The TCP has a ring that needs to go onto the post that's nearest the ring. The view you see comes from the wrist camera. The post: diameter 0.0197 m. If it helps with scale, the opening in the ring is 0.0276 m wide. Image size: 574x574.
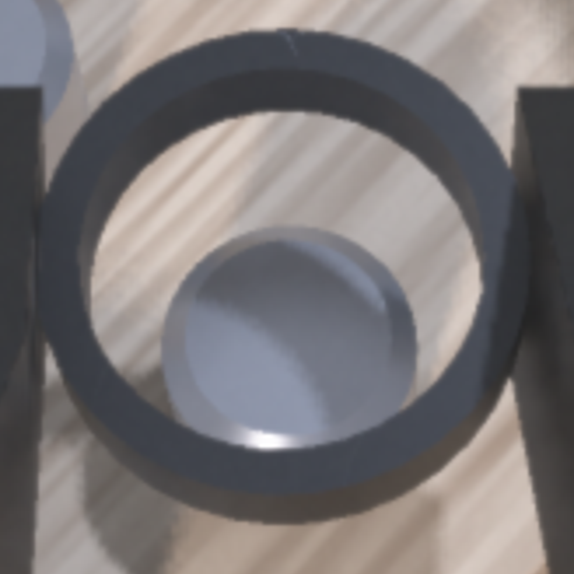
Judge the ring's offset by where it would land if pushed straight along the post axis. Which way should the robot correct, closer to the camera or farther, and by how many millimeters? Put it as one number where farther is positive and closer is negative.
+2 mm

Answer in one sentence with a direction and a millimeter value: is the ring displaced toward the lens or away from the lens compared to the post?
It is displaced 2 mm toward the lens.

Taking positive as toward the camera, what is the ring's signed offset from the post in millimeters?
+2 mm
